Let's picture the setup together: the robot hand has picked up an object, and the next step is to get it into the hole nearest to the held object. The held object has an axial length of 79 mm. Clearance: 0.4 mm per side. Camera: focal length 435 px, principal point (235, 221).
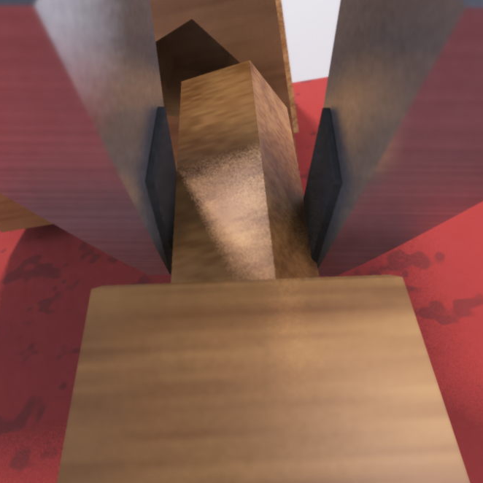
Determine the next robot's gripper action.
Tilt the object's rear end 5 degrees left and 11 degrees toward the camera, pivoting on its leading end. Roll it 12 degrees counterclockwise, as seen from its rear end. Shift the object 11 mm left and 1 mm toward the camera. Then guide it straight in.
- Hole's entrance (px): (189, 77)
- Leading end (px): (230, 109)
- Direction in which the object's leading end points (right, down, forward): [-0.05, -0.79, 0.62]
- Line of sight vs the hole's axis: 23 degrees
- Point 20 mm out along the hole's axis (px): (180, 114)
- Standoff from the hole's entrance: 12 mm
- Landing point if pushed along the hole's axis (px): (231, 88)
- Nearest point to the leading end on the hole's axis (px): (184, 97)
